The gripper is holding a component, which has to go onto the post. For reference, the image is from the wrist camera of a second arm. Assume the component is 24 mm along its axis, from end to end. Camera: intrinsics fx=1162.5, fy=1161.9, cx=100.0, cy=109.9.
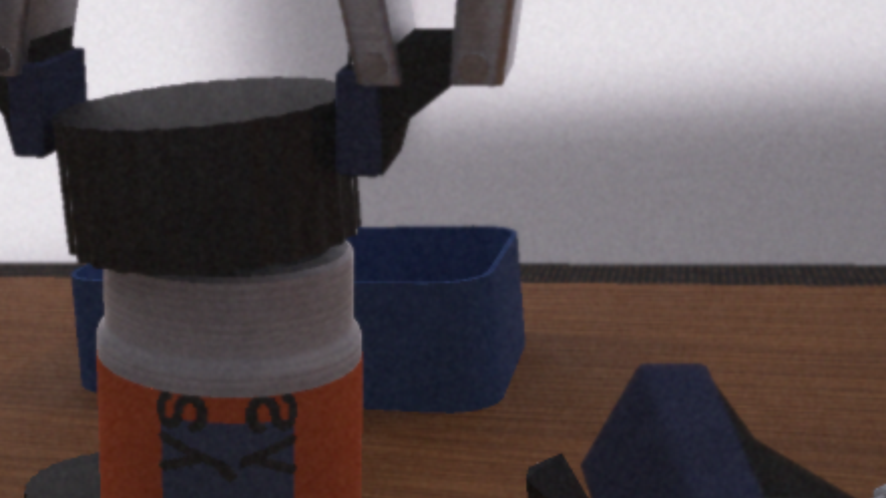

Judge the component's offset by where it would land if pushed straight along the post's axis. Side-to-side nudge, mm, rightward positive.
3 mm
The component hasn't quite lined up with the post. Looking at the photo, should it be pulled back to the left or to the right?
It should be pulled back to the right.
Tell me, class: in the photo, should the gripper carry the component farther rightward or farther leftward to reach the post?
It should carry it farther rightward.
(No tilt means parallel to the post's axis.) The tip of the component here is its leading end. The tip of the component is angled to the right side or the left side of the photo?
It is angled to the right side.
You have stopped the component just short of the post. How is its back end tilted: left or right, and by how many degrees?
Left, 5°
